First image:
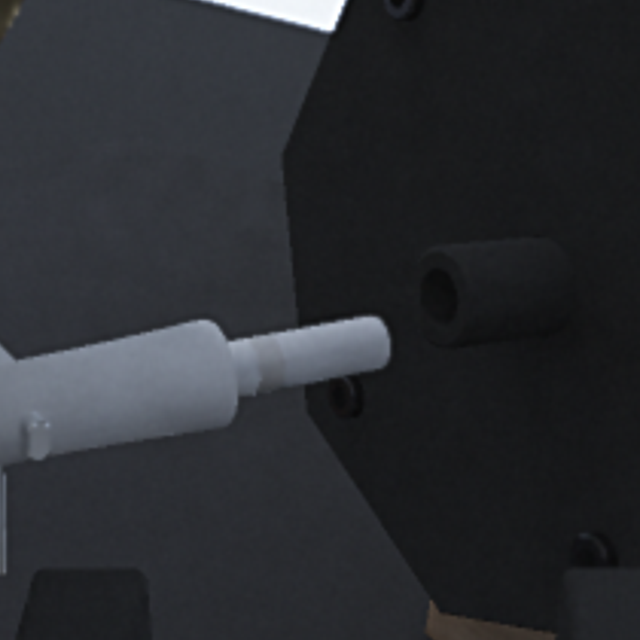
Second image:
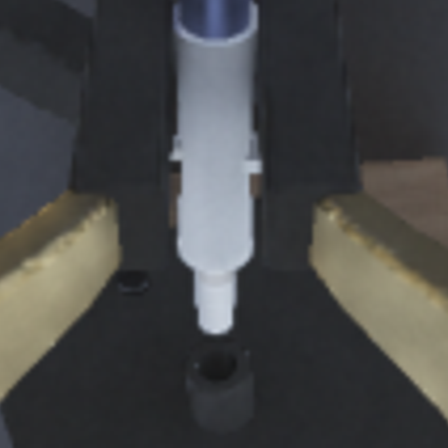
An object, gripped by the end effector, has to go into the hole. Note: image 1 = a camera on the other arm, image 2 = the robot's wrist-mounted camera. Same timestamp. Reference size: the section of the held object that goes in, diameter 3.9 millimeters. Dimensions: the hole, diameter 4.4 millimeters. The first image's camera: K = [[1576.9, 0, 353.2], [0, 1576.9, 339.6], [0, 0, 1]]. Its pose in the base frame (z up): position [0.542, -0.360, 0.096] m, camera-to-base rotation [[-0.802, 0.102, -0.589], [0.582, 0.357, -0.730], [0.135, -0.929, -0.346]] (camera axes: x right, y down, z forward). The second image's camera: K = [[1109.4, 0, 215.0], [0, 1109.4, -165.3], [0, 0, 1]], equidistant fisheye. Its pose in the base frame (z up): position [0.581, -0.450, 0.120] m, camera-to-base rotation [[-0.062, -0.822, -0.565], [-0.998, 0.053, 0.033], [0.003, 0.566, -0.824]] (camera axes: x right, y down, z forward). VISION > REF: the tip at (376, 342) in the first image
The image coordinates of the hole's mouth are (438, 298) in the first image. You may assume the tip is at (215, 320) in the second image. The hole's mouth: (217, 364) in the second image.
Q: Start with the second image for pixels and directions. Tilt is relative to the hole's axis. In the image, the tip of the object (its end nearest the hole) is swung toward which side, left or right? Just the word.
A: left
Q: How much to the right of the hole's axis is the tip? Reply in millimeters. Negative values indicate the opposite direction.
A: 0.5
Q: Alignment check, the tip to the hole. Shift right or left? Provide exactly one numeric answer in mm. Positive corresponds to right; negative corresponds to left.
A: -0.5
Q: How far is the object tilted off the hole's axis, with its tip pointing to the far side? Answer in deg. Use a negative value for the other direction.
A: -5
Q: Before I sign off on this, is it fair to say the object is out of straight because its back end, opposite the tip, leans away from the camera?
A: Yes
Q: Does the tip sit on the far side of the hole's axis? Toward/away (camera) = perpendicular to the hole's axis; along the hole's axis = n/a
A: Yes
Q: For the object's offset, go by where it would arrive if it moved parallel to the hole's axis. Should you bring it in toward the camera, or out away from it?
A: In toward the camera
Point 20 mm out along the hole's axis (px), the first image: (207, 324)
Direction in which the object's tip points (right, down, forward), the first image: [0.85, -0.16, 0.51]
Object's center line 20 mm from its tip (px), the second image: (215, 202)
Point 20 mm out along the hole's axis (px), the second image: (204, 270)
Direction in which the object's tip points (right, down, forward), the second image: [0.00, 0.87, 0.49]
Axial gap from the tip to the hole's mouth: 5.2 mm
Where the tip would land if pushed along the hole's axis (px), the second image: (218, 342)
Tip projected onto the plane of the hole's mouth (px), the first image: (431, 334)
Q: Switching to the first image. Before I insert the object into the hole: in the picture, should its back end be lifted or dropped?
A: Lifted
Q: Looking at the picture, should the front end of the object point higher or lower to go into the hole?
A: lower
